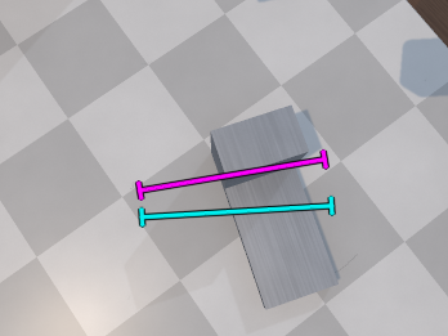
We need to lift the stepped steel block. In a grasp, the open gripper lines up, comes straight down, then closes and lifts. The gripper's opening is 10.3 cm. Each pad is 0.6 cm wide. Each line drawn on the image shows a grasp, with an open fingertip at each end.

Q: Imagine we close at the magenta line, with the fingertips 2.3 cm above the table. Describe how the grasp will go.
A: It's held firmly, and lifts cleanly.
